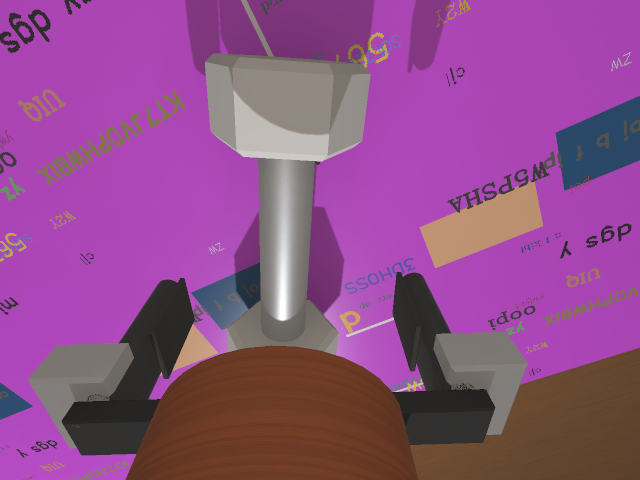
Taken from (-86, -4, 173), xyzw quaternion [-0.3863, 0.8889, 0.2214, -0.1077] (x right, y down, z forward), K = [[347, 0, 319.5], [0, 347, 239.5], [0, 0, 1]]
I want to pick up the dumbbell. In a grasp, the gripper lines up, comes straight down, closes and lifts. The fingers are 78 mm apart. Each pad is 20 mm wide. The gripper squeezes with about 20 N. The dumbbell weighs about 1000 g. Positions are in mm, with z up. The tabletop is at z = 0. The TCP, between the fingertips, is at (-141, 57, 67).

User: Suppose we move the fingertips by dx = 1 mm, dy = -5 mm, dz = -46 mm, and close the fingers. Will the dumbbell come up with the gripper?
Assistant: Yes

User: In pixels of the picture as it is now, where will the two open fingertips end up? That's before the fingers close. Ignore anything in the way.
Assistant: (224, 233) and (382, 229)

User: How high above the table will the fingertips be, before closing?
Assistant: 21 mm

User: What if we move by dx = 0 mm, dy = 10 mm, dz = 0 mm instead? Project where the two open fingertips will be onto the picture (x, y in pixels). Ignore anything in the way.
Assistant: (174, 313) and (373, 307)

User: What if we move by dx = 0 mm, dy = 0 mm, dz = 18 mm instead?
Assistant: (173, 332) and (405, 326)
